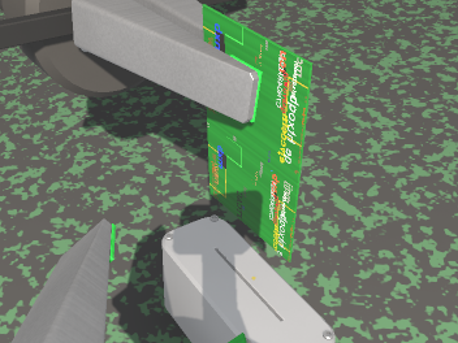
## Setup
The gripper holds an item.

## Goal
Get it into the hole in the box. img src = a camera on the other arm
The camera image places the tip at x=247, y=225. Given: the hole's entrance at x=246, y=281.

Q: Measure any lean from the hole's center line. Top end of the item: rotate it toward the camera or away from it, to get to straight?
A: Away

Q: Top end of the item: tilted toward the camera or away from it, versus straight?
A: Toward

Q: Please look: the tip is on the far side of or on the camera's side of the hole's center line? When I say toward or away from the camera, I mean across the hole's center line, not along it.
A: Far side

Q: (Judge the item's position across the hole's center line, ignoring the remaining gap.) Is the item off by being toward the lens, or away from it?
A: Away from the lens, 2.2 mm.

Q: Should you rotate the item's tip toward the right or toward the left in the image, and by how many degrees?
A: Toward the left, 3.1°

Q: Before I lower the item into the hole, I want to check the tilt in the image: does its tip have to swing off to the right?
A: No

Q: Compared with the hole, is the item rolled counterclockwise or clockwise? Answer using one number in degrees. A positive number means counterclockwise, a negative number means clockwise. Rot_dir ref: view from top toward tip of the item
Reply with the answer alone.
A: 3.8

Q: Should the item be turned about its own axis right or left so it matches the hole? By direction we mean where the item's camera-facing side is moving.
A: Left
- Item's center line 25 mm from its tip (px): x=249, y=180
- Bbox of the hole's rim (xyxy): [215, 248, 282, 319]
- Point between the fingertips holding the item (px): x=262, y=96
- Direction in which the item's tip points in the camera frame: [0.12, 0.63, 0.76]

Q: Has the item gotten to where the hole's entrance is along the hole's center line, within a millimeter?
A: No
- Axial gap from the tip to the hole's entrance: 32.3 mm
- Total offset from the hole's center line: 3.0 mm
